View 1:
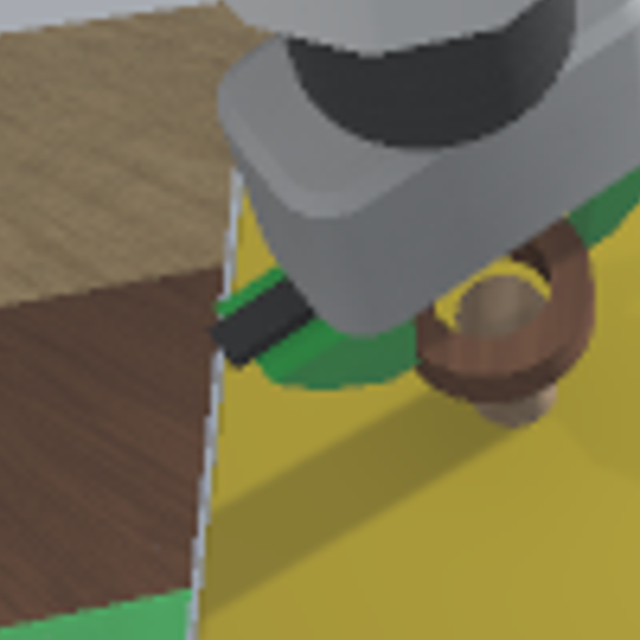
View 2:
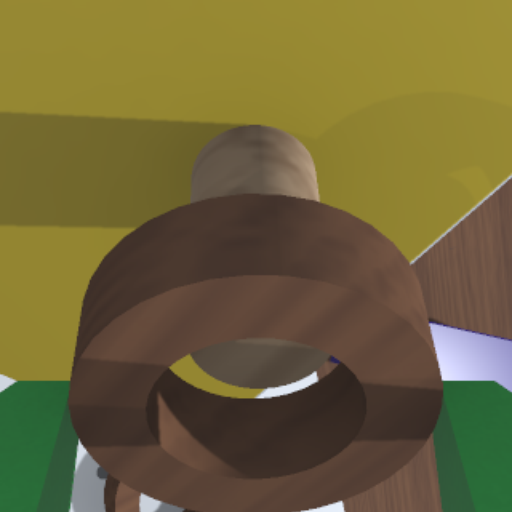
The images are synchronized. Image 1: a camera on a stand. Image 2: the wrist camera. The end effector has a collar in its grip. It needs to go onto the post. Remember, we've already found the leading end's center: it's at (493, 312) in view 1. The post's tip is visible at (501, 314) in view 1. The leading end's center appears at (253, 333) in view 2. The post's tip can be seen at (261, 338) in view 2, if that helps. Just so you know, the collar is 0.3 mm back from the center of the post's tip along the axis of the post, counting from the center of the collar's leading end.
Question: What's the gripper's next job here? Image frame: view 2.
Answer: It's lined up and straight, so slide it straight on.
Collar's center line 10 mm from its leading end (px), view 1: (489, 289)
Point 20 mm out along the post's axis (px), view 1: (493, 268)
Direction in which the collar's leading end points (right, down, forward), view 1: [0.17, 0.46, 0.87]
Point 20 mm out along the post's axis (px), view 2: (268, 468)
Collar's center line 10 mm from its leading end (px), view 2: (255, 394)
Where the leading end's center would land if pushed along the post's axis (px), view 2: (253, 331)
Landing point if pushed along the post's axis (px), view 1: (493, 313)
